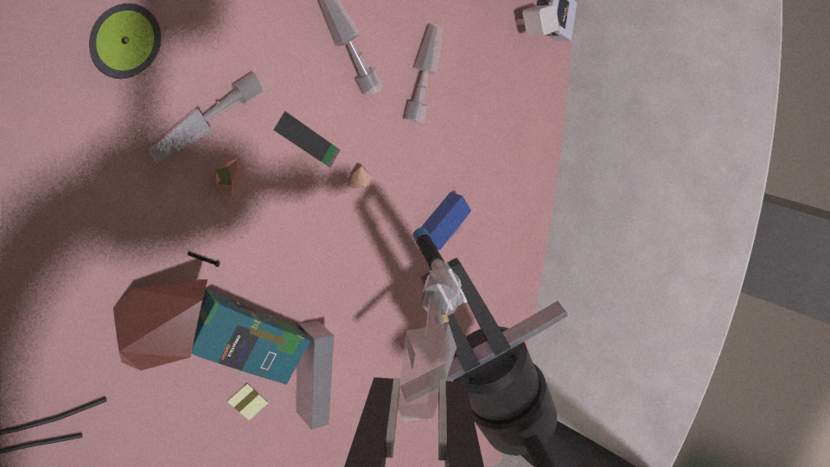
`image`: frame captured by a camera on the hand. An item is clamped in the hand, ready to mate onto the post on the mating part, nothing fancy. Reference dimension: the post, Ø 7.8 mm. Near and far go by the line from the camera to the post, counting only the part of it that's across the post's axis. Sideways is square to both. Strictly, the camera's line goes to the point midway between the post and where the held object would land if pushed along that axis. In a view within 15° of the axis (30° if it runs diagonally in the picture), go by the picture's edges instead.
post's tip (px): x=457, y=300
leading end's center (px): x=443, y=284
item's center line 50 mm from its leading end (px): x=430, y=344
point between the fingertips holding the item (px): x=419, y=386
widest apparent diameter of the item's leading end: 35 px
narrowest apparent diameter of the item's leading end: 31 px
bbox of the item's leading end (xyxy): [425, 268, 460, 299]
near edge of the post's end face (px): x=454, y=296
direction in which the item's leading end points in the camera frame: [0.16, -0.38, 0.91]
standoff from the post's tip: 11.3 mm
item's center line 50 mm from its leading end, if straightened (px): x=482, y=355
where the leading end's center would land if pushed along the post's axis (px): x=436, y=271
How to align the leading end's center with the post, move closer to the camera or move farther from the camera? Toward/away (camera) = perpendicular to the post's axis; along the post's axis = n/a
farther
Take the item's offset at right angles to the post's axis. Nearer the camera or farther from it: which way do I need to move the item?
Farther from it.
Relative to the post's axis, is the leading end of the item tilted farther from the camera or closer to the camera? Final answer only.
farther
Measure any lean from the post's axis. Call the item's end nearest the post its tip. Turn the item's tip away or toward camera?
toward
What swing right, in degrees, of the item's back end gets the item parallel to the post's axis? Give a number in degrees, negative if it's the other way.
18
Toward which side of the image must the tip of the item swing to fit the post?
Left
